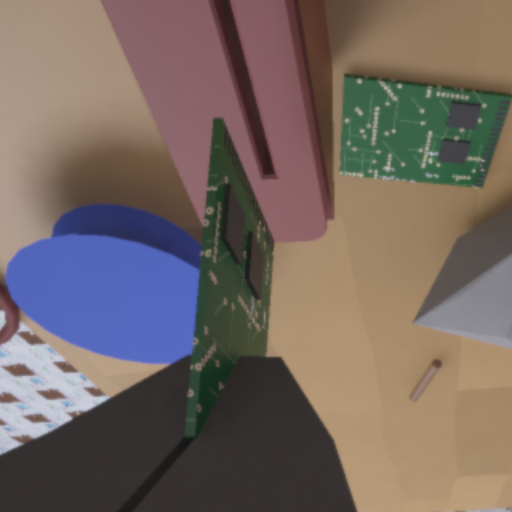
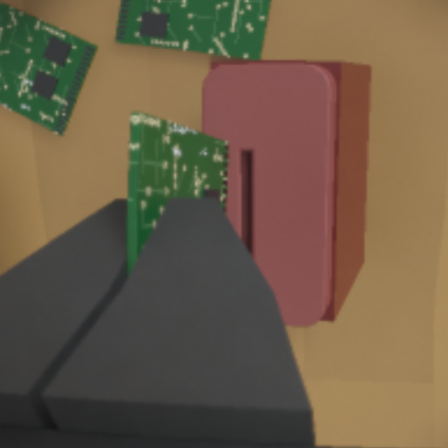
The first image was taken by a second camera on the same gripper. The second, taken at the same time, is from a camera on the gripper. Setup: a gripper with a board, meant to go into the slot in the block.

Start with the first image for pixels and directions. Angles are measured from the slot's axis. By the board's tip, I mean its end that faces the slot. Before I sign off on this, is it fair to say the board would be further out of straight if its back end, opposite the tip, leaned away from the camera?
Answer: Yes
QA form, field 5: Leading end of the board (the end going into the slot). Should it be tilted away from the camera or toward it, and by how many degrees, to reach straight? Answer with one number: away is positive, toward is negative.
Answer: 11.6°
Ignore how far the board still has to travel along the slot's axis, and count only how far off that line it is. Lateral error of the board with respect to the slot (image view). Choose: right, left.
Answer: Right
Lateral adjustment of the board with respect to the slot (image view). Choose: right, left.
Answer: Left
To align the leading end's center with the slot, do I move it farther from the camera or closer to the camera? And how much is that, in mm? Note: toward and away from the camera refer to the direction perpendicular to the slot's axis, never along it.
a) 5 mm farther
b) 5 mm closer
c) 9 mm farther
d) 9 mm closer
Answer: b
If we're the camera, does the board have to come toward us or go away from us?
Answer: toward us
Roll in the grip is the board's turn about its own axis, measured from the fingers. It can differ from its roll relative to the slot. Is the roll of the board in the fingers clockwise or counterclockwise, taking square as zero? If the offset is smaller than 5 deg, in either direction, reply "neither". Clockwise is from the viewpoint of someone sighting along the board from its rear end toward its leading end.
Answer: neither
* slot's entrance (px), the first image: (248, 98)
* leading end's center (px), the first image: (248, 188)
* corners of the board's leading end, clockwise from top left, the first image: (213, 116), (222, 116), (274, 240), (267, 240)
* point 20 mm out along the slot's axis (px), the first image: (243, 173)
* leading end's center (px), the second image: (222, 224)
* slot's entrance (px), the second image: (245, 226)
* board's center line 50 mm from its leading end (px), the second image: (144, 235)
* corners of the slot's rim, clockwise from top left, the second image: (239, 151), (251, 151), (252, 298), (241, 298)
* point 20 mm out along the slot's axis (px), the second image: (219, 245)
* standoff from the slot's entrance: 19 mm
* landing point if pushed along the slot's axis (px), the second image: (247, 208)
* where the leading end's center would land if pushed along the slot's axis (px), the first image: (252, 120)
